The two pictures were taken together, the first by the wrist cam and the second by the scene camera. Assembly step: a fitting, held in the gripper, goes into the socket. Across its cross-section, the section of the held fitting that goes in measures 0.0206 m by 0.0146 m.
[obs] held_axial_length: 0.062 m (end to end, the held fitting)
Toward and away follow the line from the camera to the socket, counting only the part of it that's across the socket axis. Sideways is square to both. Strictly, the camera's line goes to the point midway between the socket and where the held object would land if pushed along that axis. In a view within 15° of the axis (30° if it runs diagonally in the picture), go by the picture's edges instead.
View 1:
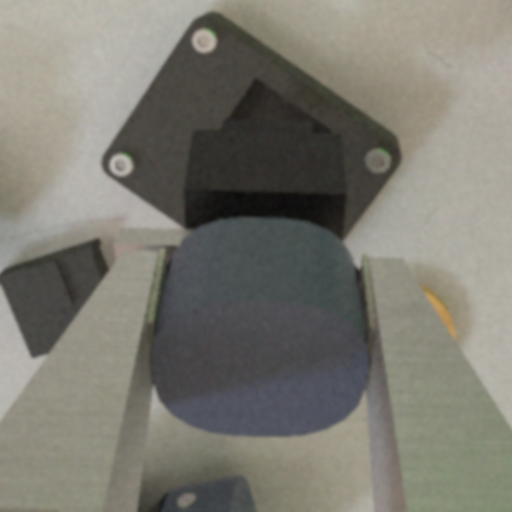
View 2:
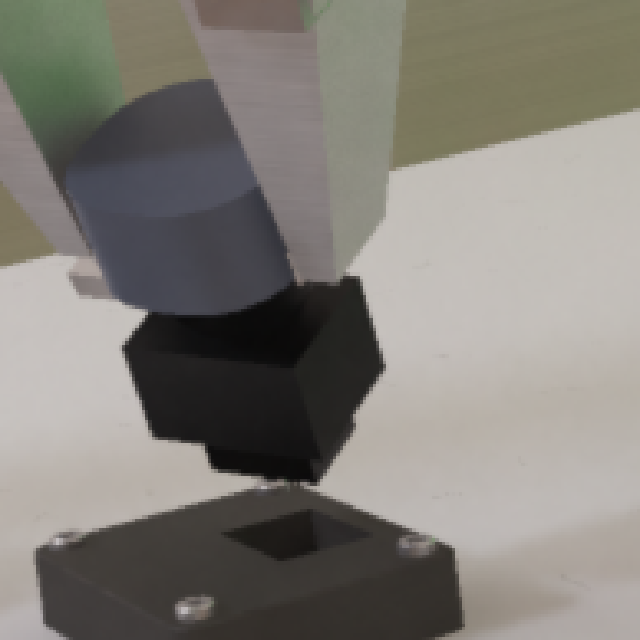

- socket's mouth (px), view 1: [274, 131]
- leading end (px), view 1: [266, 144]
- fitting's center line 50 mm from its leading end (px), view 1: [261, 315]
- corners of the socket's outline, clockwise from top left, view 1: [255, 77], [332, 130], [293, 185], [217, 132]
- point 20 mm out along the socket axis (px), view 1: [265, 152]
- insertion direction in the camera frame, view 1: [0.10, -0.15, 0.98]
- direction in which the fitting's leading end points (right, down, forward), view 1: [0.01, -0.54, 0.84]
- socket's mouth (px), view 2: [296, 534]
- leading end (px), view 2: [284, 451]
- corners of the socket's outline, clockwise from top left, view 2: [219, 533], [310, 508], [375, 535], [280, 561]
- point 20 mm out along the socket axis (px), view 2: [280, 417]
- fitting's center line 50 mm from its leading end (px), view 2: [208, 209]
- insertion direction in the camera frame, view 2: [0.12, 0.99, 0.08]
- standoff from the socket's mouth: 14.1 mm
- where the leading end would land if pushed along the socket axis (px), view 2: [295, 533]
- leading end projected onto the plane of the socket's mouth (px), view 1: [273, 129]
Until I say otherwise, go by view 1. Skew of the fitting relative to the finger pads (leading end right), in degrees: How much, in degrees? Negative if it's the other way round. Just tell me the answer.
0
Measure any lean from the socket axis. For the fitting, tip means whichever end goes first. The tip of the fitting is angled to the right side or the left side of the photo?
It is angled to the left side.
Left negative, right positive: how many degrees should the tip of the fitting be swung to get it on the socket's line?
14°
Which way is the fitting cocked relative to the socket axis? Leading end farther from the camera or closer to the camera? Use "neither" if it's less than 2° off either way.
closer
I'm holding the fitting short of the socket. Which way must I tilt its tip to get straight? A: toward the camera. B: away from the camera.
B
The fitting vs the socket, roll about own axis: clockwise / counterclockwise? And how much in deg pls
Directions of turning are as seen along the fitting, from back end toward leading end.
counterclockwise, 31°
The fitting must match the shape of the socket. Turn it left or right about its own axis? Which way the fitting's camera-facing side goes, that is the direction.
right
